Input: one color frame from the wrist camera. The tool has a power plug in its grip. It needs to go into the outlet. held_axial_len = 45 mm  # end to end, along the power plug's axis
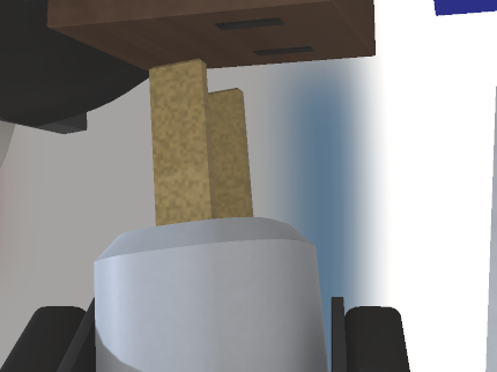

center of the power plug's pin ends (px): (199, 78)
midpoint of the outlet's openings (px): (267, 38)
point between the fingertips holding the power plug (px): (222, 361)
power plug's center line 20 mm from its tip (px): (209, 245)
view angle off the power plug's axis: 72°
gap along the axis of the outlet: 4 mm
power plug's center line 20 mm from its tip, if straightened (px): (196, 247)
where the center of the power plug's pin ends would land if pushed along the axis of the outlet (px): (199, 46)
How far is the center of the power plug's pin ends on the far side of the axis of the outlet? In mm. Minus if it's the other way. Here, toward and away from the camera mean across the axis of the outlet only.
4
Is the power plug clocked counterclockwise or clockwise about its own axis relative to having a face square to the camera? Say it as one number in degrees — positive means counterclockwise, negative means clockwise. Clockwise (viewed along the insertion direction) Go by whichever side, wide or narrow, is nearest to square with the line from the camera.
21
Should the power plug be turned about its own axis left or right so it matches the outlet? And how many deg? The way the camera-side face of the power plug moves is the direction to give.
1° left
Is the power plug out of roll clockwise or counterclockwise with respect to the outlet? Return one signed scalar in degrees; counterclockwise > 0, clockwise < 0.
-1
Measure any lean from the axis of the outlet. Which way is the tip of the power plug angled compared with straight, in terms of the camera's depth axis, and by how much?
Away from the camera, 6°
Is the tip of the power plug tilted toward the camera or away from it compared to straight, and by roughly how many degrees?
Away from the camera, 6°
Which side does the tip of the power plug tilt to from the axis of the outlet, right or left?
left
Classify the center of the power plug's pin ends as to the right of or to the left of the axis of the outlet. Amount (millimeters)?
8 mm left
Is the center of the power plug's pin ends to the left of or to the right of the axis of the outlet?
left
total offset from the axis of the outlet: 9 mm
